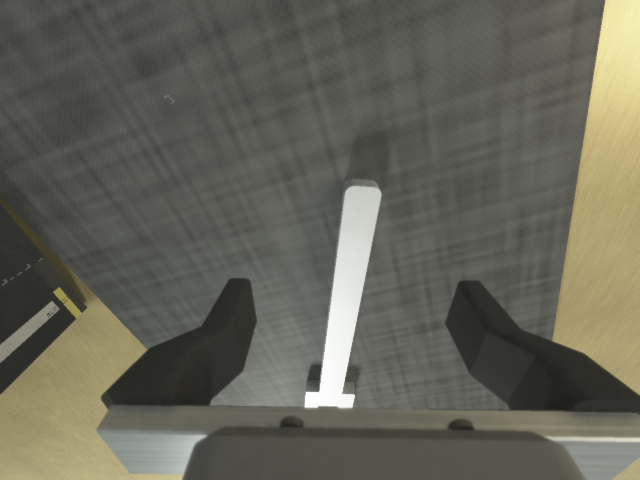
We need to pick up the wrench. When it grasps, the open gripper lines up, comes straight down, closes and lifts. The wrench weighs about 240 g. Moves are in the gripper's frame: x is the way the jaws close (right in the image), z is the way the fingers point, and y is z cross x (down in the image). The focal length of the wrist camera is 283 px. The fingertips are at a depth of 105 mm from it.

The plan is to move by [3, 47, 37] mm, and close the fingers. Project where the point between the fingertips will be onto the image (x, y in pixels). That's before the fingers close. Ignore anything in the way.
[347, 318]

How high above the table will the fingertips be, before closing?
8 mm

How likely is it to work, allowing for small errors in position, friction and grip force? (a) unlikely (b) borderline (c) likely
b
